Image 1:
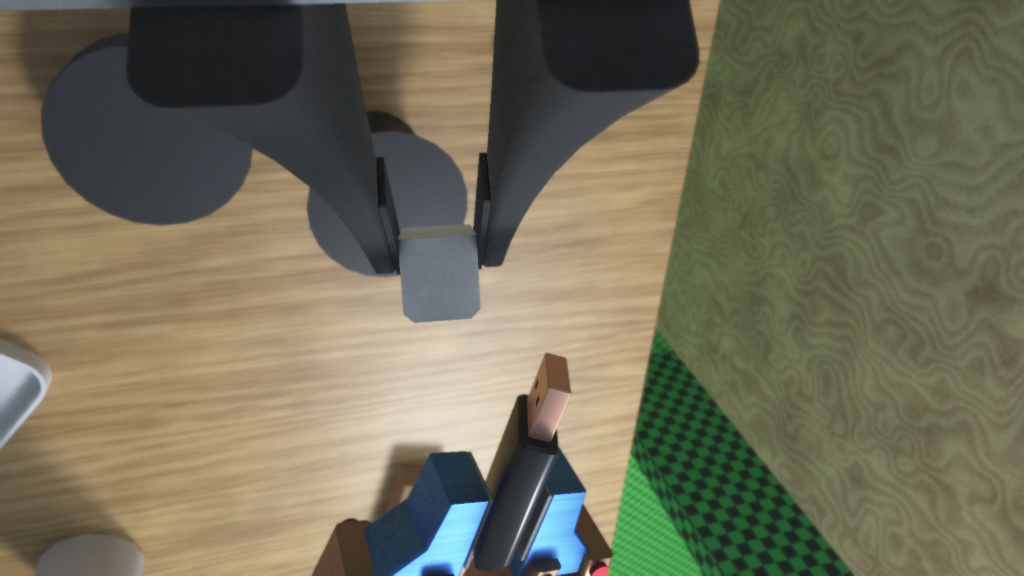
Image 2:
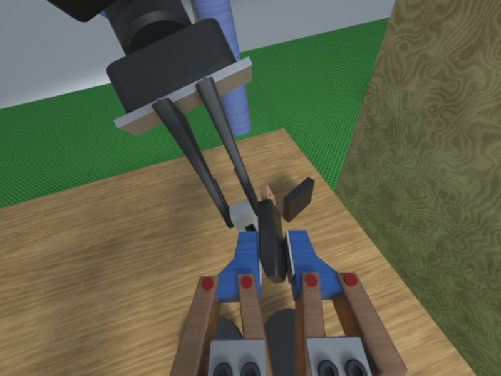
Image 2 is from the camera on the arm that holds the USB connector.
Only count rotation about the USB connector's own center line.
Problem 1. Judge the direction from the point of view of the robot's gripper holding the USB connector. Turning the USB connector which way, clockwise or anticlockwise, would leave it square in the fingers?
clockwise

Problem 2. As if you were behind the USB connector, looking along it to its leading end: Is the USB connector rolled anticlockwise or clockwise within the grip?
anticlockwise

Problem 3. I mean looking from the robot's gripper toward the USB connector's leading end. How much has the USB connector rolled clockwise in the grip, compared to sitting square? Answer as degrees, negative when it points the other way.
-23
